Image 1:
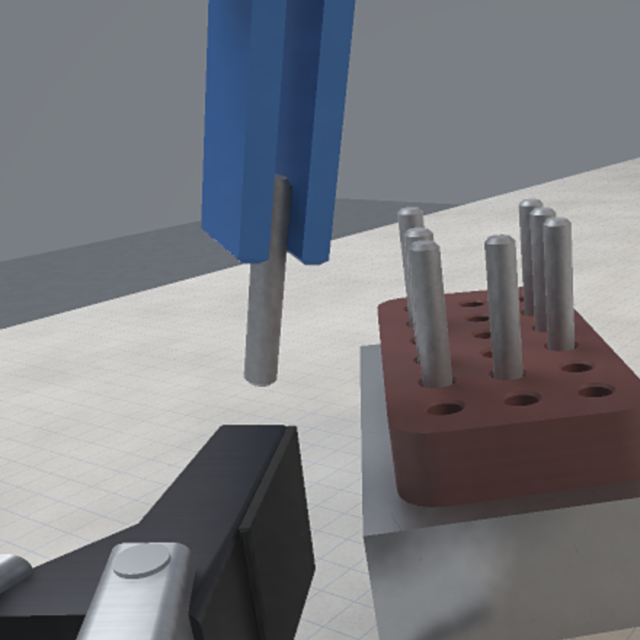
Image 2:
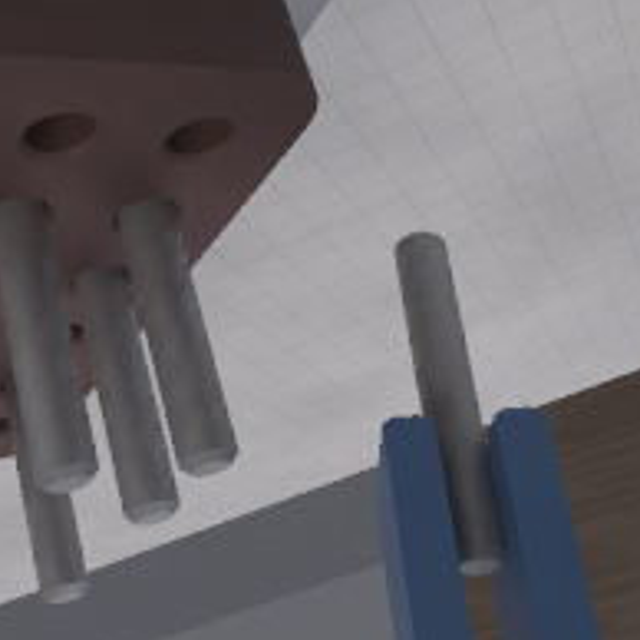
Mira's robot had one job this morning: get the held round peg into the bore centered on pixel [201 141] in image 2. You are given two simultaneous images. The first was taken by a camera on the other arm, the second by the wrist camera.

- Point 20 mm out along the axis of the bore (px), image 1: (432, 291)
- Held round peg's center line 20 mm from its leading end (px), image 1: (267, 272)
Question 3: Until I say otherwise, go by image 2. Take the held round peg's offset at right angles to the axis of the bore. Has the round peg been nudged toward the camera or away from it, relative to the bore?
Away from it
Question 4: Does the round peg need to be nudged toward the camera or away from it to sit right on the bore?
Toward it
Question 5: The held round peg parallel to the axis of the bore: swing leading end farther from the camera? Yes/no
No
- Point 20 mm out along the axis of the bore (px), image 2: (260, 346)
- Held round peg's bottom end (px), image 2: (418, 241)
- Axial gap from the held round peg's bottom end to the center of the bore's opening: 4 mm
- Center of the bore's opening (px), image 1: (444, 406)
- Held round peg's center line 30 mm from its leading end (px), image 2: (468, 507)
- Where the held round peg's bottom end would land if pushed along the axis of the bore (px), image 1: (263, 401)
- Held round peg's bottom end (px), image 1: (260, 382)
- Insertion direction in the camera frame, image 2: [-0.24, -0.85, 0.47]
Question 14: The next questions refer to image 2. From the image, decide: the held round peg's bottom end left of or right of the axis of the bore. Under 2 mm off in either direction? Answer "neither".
Right
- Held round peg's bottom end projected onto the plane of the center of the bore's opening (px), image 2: (407, 212)
